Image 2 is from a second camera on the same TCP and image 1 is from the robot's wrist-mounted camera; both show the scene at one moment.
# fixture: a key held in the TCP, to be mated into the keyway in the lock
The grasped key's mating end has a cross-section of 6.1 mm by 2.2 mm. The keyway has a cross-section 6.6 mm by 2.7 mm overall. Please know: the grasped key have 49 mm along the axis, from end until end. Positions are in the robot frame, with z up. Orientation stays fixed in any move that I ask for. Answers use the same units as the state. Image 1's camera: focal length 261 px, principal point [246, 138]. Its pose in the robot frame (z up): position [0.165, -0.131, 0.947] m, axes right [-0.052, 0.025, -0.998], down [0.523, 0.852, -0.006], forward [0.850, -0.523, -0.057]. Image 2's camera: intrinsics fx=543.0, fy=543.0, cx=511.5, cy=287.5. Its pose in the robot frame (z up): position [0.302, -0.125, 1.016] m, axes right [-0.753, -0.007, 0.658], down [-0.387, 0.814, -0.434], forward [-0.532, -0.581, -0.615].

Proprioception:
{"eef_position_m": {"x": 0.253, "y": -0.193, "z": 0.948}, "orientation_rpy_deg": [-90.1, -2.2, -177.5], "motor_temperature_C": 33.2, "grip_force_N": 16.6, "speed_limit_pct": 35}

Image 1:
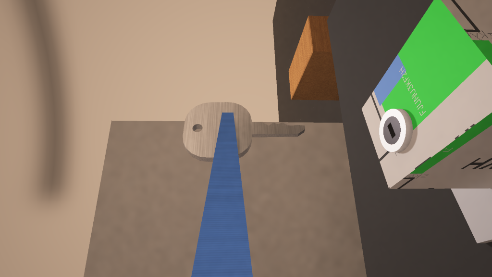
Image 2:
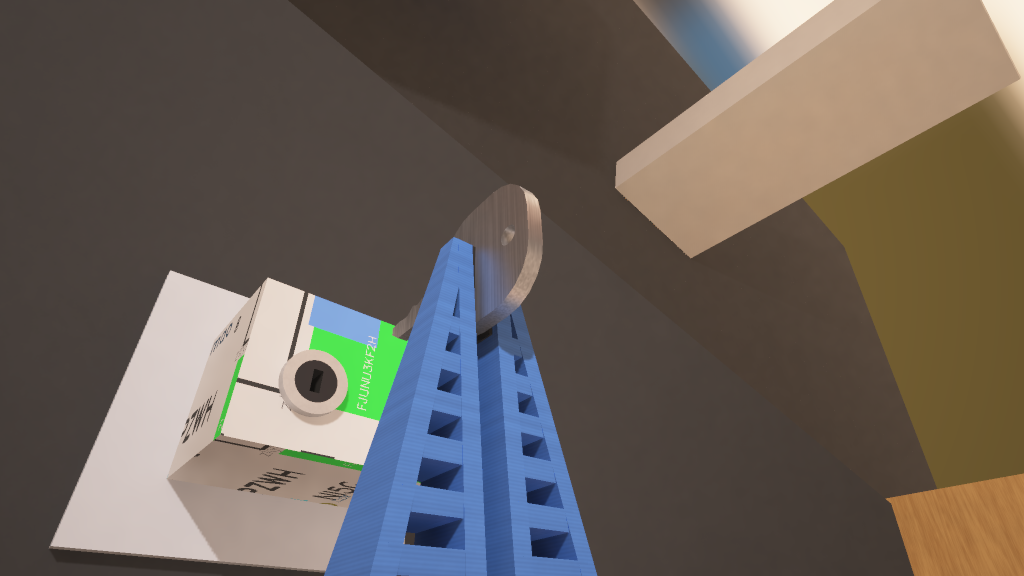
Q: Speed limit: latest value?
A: 35%

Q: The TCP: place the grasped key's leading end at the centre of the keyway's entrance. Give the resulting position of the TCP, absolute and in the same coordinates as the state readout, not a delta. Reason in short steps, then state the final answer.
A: Now at {"x": 0.253, "y": -0.193, "z": 0.948}
Move by {"x": 0.002, "y": -0.001, "z": -0.038}
x: 0.253 + 0.002 = 0.255
y: -0.193 - 0.001 = -0.194
z: 0.948 - 0.038 = 0.910
Answer: {"x": 0.255, "y": -0.194, "z": 0.910}
